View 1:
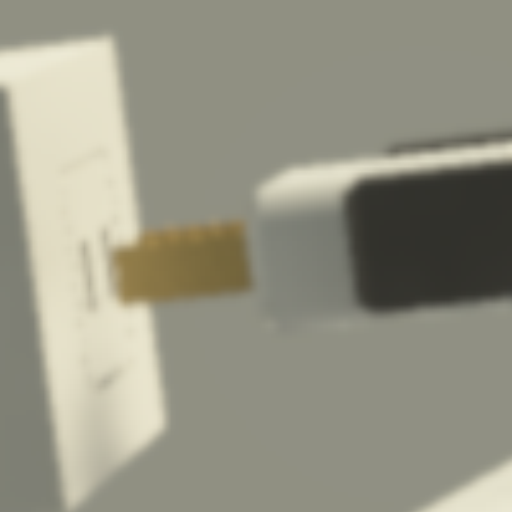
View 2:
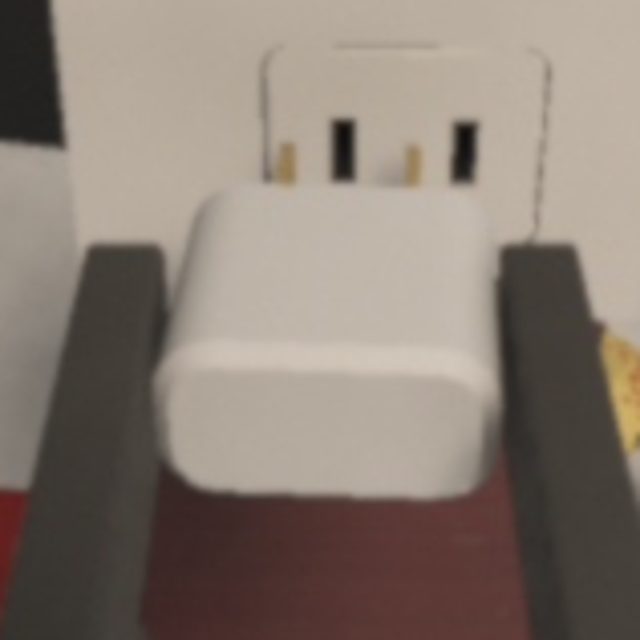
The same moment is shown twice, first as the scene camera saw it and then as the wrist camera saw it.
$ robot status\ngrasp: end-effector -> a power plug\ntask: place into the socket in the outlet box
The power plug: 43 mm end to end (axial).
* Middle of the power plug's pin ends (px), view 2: x=350, y=169
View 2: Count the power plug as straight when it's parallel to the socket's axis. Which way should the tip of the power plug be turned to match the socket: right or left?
Left
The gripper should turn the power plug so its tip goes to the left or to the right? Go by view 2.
So the tip goes to the left.
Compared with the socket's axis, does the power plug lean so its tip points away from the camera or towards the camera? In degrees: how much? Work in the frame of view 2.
0°
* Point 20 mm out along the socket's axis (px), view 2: x=406, y=254
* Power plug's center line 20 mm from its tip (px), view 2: x=340, y=275
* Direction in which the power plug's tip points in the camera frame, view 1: [-0.98, 0.11, 0.16]
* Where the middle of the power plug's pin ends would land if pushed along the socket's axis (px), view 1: x=89, y=274
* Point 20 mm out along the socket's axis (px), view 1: x=283, y=247
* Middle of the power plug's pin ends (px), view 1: x=128, y=269
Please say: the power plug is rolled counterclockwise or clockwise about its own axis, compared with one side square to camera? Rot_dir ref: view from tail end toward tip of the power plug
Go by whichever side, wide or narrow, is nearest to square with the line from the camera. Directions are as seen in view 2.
Counterclockwise
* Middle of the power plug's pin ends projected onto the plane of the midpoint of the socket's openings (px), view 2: x=351, y=150
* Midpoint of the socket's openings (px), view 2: x=403, y=152
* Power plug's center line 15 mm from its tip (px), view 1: x=267, y=253
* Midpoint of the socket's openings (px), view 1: x=98, y=269
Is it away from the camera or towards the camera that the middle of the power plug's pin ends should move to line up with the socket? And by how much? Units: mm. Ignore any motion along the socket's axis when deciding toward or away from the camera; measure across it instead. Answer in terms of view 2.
0.3 mm away
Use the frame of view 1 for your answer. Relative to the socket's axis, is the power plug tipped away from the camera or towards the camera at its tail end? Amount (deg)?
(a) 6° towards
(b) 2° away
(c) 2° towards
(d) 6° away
c
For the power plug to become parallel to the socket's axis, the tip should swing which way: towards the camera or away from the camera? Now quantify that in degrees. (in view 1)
2° towards
